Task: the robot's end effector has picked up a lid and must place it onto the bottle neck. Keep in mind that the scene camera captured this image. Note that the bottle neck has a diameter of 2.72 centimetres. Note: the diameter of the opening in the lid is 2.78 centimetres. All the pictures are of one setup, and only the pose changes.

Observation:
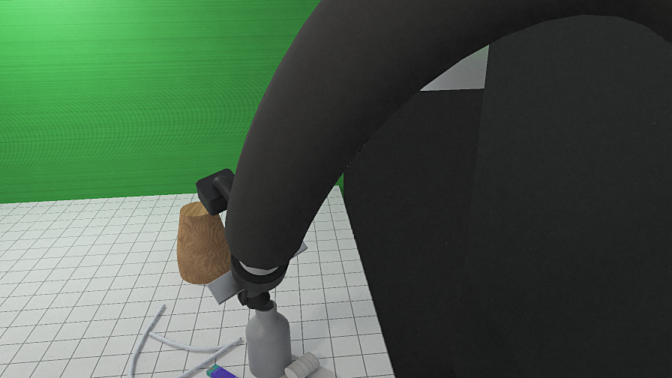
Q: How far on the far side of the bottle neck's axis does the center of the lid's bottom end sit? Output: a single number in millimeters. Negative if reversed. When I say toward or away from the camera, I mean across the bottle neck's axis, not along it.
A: -0.3

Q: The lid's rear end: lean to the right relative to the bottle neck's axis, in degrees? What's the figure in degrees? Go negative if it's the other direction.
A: -13.8

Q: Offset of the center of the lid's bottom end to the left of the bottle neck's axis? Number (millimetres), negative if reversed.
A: 8.5

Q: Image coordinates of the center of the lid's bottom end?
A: [258, 299]

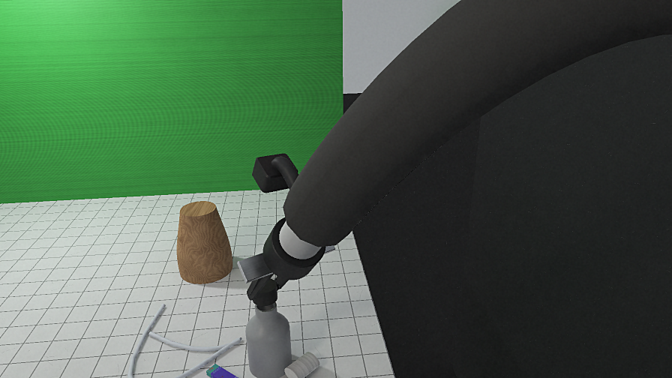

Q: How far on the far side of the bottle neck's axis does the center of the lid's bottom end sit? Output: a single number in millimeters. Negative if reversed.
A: 0.0

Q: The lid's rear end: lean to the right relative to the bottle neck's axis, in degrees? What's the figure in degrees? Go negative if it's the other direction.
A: 0.0

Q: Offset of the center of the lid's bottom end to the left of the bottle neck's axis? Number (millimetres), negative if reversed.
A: 0.0

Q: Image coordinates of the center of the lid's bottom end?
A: [265, 298]
